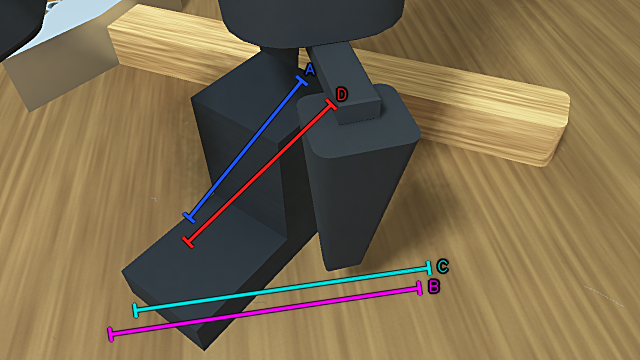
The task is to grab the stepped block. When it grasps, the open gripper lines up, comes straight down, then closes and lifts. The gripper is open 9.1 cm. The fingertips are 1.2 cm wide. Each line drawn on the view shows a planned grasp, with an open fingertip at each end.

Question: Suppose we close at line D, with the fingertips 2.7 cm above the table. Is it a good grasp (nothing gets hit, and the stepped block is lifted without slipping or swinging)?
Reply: Yes
